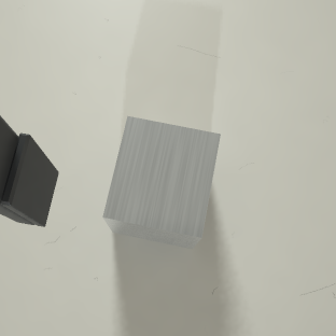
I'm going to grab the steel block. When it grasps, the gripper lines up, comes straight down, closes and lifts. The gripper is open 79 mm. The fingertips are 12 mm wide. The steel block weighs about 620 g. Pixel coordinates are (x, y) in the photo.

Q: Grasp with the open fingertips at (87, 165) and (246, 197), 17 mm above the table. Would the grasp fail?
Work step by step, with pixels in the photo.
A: Way in: clear.
The fingers overlap it by 23 mm from their tips.
Width at the pads: 41 mm
Once gripped, the pads press on it head-on.
Weight: about 620 g
Center of mass: (162, 187), 4 mm horizontally from the middle of where it's gripped
The pads can hold that.
Answer: No
